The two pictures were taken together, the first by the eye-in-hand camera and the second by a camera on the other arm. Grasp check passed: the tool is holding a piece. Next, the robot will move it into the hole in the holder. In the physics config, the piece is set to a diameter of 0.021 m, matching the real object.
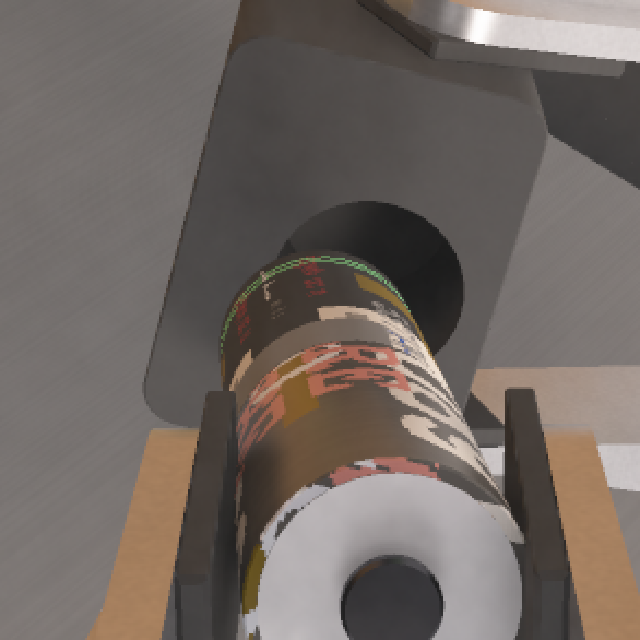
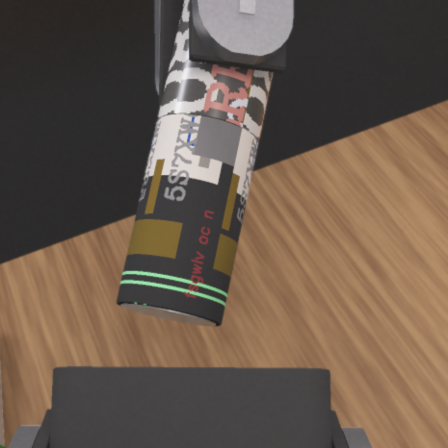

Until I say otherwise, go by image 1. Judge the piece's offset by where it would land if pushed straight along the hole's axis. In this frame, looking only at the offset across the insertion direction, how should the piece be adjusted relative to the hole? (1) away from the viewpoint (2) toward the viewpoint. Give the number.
2
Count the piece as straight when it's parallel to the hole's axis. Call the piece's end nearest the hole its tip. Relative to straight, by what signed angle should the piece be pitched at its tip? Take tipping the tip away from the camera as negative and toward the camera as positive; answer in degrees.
+10°
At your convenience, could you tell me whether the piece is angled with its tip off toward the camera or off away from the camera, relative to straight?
Away
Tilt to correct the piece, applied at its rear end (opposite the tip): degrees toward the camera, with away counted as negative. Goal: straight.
-10°
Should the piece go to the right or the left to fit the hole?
It should go to the right.
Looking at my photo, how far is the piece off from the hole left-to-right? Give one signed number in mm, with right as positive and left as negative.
-5.4 mm
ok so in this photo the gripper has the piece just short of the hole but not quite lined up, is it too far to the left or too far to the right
too far to the left
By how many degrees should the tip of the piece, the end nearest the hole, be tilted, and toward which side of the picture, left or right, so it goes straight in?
5° to the right
